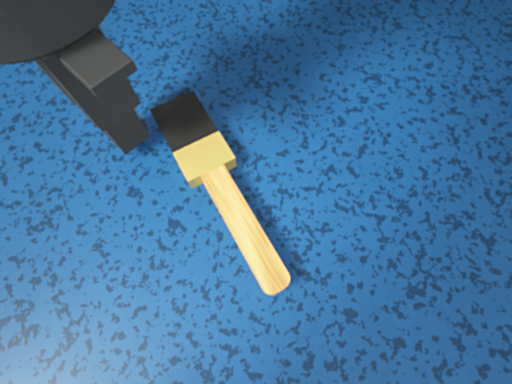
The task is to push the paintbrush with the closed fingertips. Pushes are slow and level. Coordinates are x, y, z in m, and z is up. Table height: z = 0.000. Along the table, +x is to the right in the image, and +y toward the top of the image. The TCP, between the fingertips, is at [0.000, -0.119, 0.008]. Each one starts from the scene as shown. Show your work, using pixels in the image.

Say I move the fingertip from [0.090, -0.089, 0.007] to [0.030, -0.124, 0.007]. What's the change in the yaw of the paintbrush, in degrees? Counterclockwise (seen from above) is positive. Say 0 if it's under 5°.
Center of mass: [212, 172]
Path: [246, 103] to [166, 140]
Looking along the push, its line passes 0.040 m right of the center of mass.
Pushing on the right turns it counterclockwise.
Answer: 31

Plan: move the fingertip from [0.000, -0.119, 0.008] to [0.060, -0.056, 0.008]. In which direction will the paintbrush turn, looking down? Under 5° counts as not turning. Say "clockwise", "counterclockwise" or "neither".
Center of mass: [212, 172]
Path: [127, 135] to [211, 71]
Looking along the push, its line passes 0.069 m left of the center of mass.
Pushing on the left turns it clockwise.
Answer: clockwise

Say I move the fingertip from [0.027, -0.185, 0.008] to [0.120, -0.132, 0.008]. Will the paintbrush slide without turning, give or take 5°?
Center of mass: [212, 172]
Path: [152, 219] to [287, 150]
Looking along the push, its line passes 0.012 m right of the center of mass.
Pushing on the right turns it counterclockwise.
Answer: No

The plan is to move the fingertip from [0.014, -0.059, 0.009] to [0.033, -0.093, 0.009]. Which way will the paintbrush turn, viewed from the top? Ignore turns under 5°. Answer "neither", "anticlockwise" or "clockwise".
Center of mass: [212, 172]
Path: [156, 73] to [175, 106]
The line of the push goes through the center of mass.
That leaves almost no lever to turn it.
Answer: neither

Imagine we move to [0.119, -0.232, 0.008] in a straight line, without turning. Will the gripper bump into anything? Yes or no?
Path of the gripper's tip: [127, 135] to [292, 292]
Height above the table: 0.008 m to 0.008 m
After 0.030 m, a finger hits the paintbrush at [174, 157].
Answer: Yes
